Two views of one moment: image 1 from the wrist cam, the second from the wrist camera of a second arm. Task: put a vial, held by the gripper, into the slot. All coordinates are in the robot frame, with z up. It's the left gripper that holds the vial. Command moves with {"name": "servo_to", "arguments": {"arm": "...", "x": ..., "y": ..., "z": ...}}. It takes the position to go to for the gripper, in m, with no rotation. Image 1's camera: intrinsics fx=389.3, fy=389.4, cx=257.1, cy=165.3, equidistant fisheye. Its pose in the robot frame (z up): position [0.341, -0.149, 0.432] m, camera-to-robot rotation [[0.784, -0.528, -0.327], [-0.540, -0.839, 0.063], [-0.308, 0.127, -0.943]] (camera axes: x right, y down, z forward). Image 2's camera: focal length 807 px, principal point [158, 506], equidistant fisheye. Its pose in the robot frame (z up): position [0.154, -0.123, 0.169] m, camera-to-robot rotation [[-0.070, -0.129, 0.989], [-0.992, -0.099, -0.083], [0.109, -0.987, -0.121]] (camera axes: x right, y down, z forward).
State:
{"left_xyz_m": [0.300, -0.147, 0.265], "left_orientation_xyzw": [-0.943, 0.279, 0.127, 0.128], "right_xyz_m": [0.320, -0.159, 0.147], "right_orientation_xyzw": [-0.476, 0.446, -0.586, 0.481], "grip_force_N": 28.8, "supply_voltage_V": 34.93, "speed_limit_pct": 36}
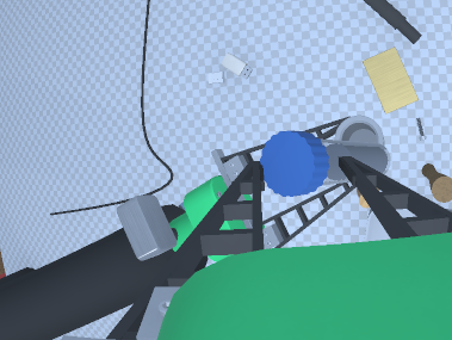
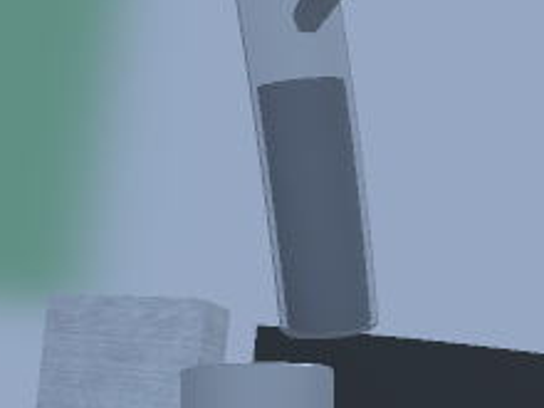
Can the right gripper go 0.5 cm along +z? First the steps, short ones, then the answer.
Now at [0.320, -0.159, 0.147]
Move by [0.000, 0.000, 0.005]
x: 0.320 + 0.000 = 0.320
y: -0.159 + 0.000 = -0.159
z: 0.147 + 0.005 = 0.152
So: {"name": "servo_to", "arguments": {"arm": "right", "x": 0.320, "y": -0.159, "z": 0.152}}
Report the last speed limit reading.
36%
